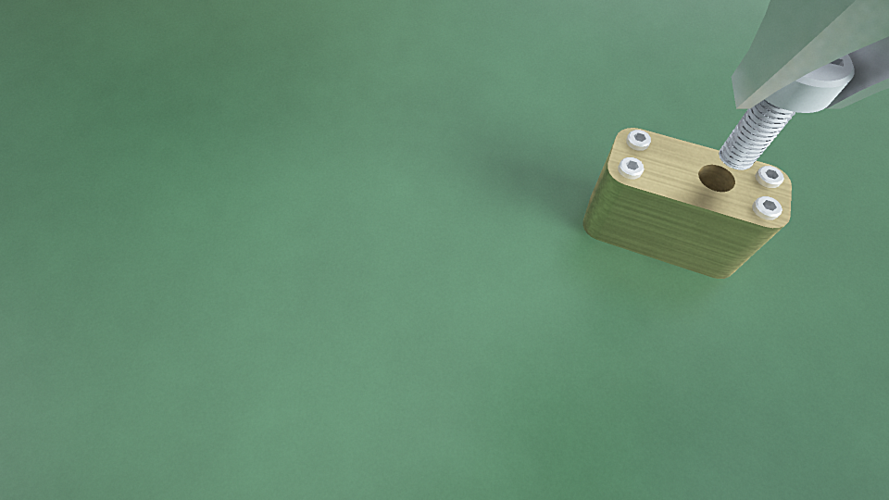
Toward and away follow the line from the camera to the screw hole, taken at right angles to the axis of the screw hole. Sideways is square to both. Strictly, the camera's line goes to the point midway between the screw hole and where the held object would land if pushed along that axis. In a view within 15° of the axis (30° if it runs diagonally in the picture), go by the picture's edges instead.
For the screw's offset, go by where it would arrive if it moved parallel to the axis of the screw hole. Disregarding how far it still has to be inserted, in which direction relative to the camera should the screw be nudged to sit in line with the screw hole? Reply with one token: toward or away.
toward
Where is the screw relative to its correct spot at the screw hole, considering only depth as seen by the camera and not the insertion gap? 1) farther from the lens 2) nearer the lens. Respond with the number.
1
